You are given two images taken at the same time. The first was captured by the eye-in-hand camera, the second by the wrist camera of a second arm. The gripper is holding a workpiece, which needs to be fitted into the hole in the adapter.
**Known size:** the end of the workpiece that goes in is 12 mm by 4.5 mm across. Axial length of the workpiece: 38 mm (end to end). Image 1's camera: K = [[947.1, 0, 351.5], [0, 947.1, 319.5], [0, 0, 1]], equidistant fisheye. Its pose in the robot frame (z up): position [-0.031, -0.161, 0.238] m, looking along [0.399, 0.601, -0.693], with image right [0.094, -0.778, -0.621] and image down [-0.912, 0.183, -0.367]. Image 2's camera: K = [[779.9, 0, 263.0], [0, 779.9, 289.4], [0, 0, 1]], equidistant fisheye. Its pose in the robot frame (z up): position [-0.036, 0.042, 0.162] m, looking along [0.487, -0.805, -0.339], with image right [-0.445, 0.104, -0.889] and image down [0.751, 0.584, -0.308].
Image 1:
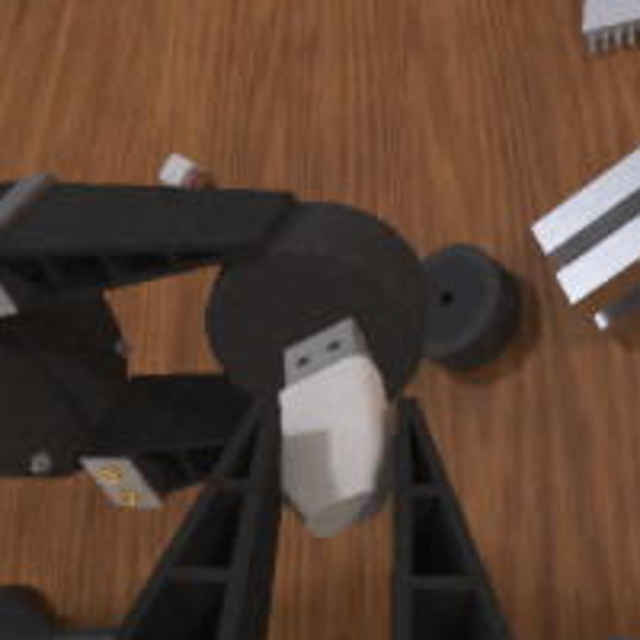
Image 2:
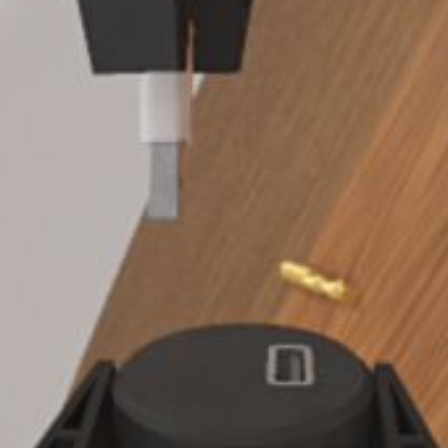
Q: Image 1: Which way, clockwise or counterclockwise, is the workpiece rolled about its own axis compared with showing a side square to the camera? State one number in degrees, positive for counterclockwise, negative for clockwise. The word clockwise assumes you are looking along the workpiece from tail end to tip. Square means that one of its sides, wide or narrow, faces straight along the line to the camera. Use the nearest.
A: 24
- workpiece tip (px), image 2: (166, 217)
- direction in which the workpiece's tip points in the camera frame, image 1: [-0.09, -0.53, 0.84]
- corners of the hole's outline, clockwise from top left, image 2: (275, 348), (304, 348), (306, 381), (274, 381)
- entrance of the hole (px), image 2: (290, 364)
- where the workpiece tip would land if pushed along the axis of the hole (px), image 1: (341, 268)
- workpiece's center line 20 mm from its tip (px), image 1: (332, 423)
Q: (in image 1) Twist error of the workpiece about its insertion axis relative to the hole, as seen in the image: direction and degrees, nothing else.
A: counterclockwise 4°
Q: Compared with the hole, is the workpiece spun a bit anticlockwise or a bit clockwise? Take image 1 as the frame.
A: anticlockwise
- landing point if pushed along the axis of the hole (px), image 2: (171, 337)
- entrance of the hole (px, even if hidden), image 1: (336, 369)
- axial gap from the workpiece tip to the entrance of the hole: 21.3 mm
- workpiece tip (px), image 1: (323, 343)
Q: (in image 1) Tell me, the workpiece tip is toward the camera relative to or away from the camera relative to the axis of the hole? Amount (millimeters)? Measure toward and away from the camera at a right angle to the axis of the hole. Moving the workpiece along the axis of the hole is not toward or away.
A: toward, 22.6 mm
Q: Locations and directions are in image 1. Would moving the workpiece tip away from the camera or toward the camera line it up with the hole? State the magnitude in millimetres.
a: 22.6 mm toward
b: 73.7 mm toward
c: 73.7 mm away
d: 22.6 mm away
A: d
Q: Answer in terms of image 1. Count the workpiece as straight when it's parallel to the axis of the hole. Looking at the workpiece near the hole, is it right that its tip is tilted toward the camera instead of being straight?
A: No
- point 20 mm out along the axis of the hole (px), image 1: (321, 442)
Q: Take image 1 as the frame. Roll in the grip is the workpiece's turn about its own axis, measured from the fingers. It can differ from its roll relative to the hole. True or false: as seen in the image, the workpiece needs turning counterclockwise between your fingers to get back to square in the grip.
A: False
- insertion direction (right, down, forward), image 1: [0.12, -0.59, 0.80]
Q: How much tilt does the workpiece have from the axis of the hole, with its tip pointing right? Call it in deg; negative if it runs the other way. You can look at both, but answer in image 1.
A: -11
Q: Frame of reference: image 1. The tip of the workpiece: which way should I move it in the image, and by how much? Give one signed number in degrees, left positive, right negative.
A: -11°
